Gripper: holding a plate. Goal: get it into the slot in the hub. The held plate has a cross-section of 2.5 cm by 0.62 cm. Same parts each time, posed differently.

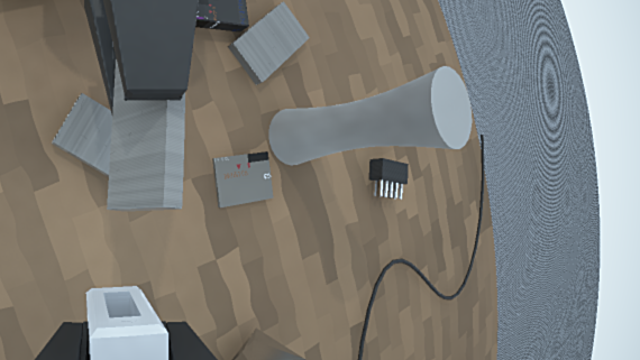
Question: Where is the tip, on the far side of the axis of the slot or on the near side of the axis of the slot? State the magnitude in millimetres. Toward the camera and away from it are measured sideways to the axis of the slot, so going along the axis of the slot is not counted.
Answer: 0.4 mm to the far side
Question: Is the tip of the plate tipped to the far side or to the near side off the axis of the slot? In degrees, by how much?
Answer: 7° to the near side
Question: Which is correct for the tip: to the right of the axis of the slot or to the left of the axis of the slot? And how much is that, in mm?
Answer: 6.7 mm right
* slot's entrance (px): (120,303)
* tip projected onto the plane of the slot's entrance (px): (144,301)

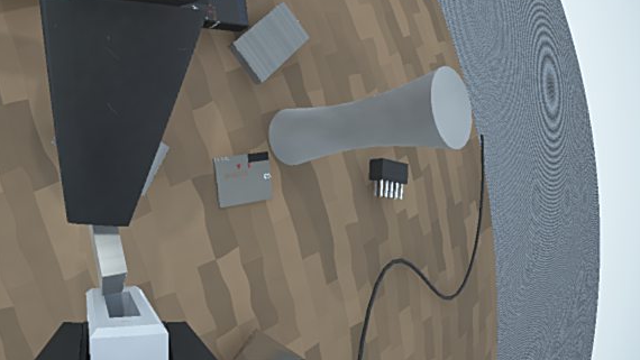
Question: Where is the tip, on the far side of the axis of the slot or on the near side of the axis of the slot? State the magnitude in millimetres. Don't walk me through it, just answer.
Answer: 2.3 mm to the near side
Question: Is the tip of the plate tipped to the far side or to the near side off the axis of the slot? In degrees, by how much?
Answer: 24° to the near side
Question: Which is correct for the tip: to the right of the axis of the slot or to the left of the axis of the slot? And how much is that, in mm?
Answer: 1.7 mm left
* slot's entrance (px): (120,303)
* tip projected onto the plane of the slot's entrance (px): (114,305)

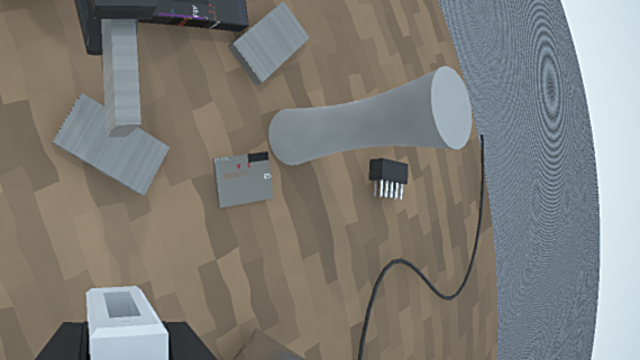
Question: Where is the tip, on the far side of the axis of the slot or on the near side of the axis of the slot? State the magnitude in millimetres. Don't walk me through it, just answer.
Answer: 0.6 mm to the near side
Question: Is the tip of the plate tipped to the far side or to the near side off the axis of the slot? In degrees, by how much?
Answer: 0°
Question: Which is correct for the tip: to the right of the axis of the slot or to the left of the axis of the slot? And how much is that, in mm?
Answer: 2.1 mm right
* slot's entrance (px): (120,303)
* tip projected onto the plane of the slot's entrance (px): (128,303)

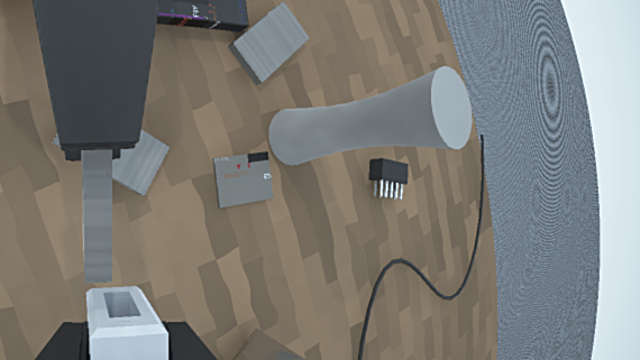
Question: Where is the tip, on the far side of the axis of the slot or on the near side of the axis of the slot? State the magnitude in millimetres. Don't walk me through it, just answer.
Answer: 6.2 mm to the near side
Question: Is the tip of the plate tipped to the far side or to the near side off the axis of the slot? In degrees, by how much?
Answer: 15° to the far side
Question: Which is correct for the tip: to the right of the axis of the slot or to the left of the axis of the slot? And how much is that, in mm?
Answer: 6.0 mm left
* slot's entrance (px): (120,303)
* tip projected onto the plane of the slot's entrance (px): (98,310)

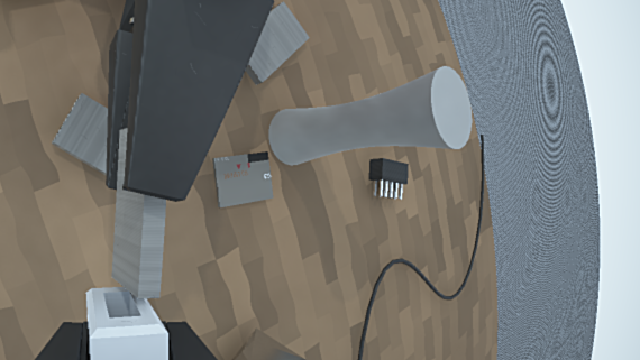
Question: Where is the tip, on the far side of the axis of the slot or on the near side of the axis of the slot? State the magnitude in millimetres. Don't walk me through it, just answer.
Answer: 8.2 mm to the far side
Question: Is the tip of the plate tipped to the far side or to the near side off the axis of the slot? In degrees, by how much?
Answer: 1° to the far side
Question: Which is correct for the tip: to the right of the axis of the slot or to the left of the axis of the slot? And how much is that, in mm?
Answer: 3.9 mm right
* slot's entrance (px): (120,303)
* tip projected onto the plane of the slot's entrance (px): (133,295)

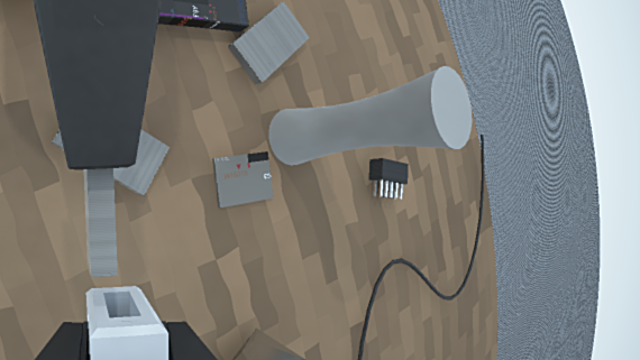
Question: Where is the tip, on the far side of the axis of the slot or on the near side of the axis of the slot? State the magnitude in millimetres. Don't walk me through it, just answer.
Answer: 3.5 mm to the near side
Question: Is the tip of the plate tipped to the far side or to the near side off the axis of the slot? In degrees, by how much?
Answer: 1° to the near side
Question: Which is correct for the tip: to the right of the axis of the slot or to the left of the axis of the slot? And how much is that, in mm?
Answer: 4.8 mm left
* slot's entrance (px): (120,303)
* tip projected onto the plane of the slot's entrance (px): (102,307)
